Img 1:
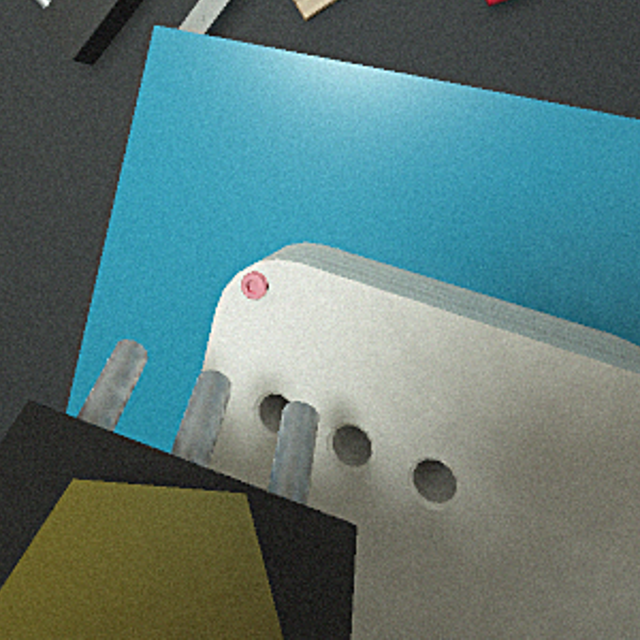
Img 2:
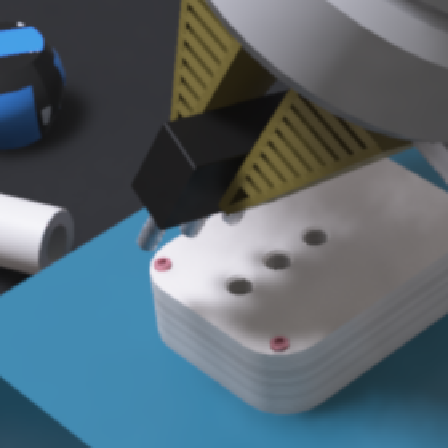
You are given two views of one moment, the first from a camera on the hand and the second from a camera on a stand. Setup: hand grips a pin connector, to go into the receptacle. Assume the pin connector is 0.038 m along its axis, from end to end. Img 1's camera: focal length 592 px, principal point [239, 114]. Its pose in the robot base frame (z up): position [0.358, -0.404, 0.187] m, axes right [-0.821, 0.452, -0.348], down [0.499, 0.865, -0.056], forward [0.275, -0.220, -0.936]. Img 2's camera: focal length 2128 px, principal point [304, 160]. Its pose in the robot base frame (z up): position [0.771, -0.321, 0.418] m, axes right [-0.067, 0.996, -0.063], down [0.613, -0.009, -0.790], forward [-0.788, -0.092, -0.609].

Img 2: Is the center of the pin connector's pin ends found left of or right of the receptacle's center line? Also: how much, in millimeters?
20 mm left
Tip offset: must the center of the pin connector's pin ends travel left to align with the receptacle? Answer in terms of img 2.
no
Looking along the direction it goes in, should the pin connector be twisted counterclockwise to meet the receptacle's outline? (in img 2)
Yes.
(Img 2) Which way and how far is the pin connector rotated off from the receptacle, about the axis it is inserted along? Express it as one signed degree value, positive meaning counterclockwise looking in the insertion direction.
-6.8°
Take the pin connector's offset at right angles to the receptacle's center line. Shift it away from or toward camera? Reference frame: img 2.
Away
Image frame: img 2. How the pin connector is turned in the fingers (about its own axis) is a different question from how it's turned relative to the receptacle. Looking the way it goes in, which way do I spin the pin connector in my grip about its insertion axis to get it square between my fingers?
Counterclockwise
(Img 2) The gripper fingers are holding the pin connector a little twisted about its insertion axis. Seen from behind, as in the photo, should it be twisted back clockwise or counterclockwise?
Counterclockwise
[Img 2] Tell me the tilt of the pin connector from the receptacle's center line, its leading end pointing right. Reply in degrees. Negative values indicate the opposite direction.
-24.1
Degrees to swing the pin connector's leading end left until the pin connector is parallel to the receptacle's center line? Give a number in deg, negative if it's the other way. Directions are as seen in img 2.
-24.1
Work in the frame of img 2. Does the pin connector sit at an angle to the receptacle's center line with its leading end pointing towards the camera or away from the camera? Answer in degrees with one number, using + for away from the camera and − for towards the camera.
+13.7
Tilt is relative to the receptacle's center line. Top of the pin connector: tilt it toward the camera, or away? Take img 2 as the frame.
Away
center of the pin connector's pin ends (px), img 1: [214, 383]
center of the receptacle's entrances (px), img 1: [351, 448]
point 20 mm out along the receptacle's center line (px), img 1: [321, 529]
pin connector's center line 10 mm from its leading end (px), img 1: [192, 450]
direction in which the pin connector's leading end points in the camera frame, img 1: [0.23, -0.40, 0.89]
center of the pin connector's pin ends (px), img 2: [189, 229]
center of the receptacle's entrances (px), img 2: [278, 259]
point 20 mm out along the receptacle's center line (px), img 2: [271, 193]
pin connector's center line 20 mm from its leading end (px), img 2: [219, 176]
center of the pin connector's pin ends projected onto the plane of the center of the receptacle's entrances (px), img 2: [195, 280]
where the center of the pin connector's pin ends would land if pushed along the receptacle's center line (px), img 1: [252, 347]
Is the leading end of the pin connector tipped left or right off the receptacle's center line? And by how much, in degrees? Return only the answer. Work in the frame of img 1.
4.7 deg left
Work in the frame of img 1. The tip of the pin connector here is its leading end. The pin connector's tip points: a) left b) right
a
